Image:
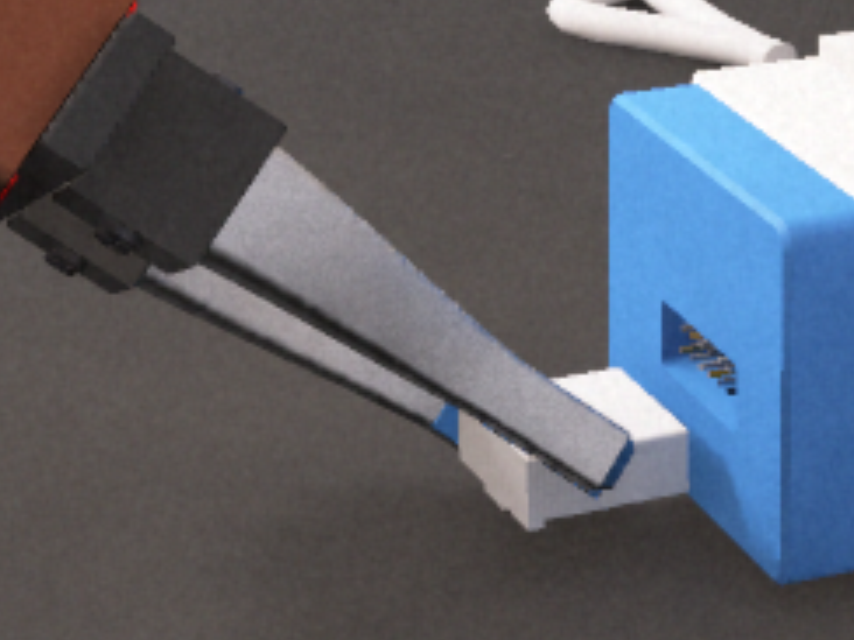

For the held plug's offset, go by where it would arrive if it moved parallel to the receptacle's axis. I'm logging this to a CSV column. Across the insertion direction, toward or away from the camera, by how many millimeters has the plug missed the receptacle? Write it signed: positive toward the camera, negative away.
-10
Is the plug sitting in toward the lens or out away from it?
out
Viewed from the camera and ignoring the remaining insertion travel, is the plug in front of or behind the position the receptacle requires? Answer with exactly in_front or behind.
behind
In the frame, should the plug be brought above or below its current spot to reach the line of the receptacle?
Above
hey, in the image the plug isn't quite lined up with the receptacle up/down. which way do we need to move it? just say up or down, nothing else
up
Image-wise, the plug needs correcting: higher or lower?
Higher
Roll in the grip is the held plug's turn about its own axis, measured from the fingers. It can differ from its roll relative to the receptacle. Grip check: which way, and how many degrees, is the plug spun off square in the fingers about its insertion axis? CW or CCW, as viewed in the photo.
CW 22°
